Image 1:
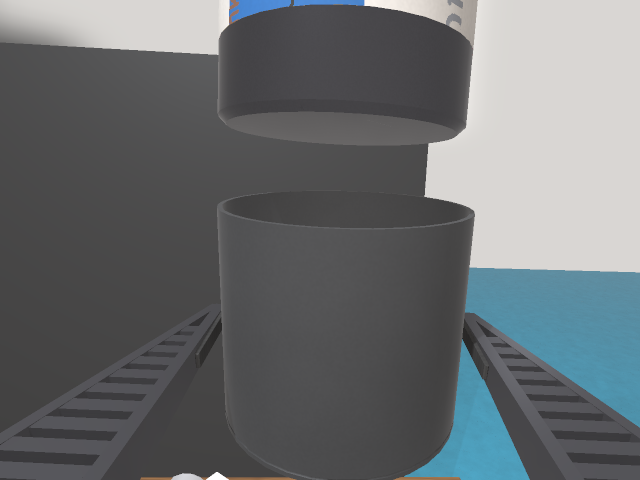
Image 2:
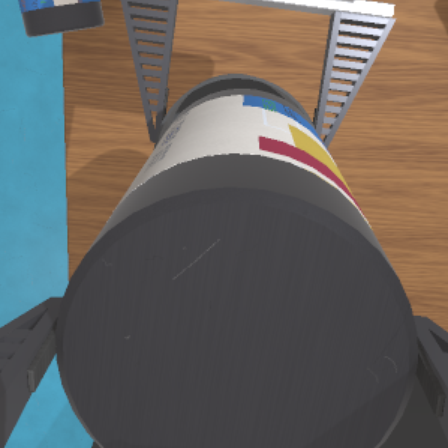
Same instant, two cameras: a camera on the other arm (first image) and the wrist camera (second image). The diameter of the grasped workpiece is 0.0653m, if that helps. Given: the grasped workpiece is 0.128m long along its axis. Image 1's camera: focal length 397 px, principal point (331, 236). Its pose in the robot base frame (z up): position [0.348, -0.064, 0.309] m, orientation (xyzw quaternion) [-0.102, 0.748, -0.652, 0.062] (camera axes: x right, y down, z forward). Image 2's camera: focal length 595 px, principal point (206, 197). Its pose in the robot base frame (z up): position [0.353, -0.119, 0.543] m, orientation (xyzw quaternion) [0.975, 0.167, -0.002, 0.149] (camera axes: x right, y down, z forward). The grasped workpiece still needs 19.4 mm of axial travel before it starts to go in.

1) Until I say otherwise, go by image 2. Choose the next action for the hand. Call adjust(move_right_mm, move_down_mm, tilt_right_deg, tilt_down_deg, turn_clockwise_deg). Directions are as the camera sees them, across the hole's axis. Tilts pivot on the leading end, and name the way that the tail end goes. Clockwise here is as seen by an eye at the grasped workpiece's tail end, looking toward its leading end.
adjust(-1.3, -2.2, 2, -5, 0)
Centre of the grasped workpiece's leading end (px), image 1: (340, 133)
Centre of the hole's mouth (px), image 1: (344, 204)
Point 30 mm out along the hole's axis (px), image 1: (348, 91)
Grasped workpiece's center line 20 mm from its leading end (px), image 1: (344, 56)
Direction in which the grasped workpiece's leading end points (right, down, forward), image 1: [-0.05, 0.99, 0.13]
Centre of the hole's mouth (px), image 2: (236, 160)
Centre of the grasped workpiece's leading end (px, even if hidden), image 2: (240, 174)
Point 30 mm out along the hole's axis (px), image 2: (238, 173)
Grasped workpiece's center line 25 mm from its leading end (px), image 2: (240, 193)
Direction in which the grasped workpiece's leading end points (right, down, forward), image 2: [0.07, -0.30, 0.95]
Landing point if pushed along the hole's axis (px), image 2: (239, 165)
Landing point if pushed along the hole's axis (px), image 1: (339, 203)

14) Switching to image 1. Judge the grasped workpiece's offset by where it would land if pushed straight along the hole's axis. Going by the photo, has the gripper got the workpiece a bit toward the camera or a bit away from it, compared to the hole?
A bit away from the camera, 2.0 mm.

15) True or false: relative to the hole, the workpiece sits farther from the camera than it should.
True
